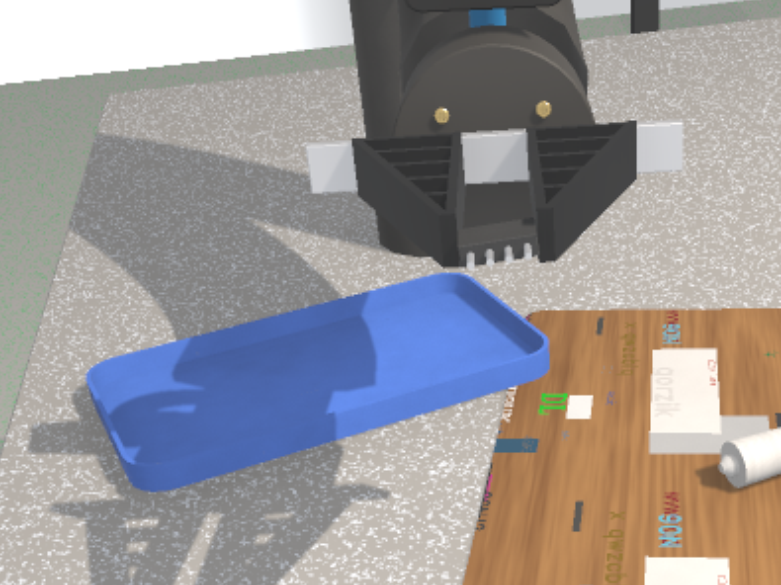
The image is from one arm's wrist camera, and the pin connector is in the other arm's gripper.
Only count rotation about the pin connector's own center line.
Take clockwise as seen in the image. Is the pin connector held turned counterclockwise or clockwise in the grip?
counterclockwise

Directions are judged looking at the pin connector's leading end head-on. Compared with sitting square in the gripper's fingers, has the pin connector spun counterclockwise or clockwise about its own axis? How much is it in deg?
counterclockwise, 6°

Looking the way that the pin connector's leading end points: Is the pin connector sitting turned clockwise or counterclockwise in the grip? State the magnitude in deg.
clockwise, 6°

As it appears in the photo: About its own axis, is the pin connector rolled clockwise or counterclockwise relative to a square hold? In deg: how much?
counterclockwise, 6°
